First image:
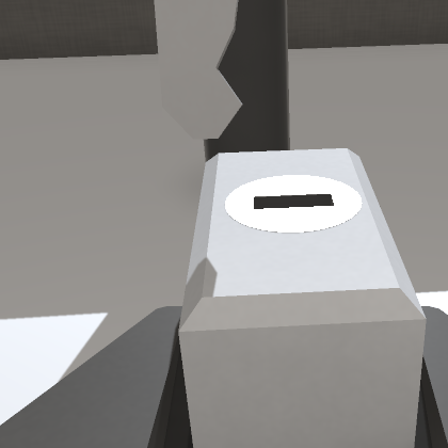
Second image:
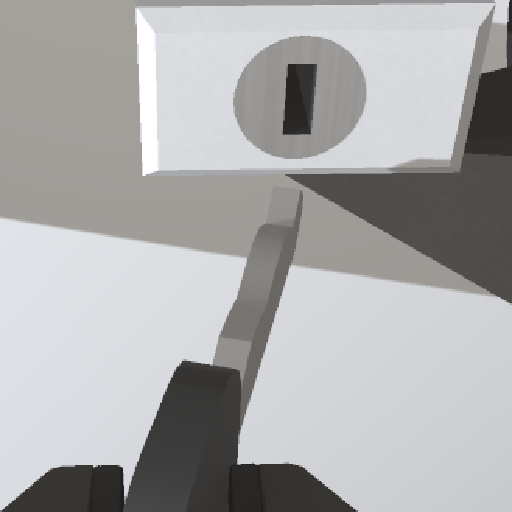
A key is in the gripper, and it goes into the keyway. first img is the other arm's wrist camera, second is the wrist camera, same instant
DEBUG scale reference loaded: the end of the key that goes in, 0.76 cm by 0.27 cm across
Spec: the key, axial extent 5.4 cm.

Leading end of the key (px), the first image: (206,138)
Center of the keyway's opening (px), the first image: (293,201)
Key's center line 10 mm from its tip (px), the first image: (200,27)
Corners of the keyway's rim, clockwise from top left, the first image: (253,197), (331,193), (334,206), (253,209)
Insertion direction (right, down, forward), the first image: [0.02, 0.87, 0.49]
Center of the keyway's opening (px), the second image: (299,100)
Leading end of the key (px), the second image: (289,202)
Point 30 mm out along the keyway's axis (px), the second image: (338,277)
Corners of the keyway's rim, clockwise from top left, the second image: (287,63), (317,63), (311,134), (282,134)
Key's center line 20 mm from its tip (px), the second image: (250,322)
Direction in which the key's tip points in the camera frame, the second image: [0.26, -0.65, 0.71]
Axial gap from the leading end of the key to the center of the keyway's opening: 0.65 cm
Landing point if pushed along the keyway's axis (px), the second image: (284,169)
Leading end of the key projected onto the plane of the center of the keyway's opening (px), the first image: (212,200)
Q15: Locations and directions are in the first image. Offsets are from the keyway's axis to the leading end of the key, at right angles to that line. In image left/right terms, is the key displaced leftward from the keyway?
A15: Yes
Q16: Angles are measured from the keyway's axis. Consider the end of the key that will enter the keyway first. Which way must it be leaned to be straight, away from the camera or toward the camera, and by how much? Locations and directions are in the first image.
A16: Away from the camera, 15°
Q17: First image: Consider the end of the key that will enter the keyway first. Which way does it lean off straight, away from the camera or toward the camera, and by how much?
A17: Toward the camera, 15°
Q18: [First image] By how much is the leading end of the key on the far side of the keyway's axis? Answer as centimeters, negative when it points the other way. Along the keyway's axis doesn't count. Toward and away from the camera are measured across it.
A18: +0.12
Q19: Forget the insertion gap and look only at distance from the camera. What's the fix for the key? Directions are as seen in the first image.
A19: Move it toward the camera.
